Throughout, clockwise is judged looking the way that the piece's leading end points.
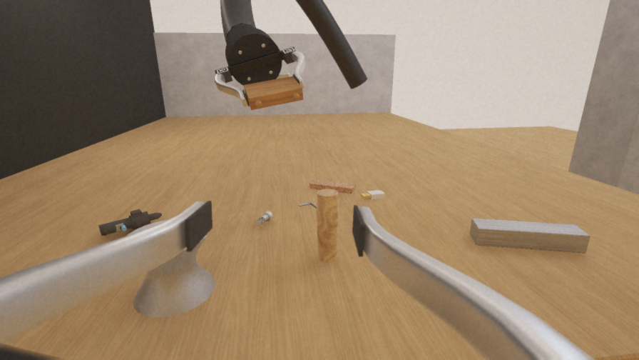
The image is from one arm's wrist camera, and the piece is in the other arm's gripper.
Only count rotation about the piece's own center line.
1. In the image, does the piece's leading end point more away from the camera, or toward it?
toward
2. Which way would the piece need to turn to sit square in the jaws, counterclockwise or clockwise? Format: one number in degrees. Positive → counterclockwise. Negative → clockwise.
-7
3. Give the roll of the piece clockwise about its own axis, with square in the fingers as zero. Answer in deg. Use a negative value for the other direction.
-7
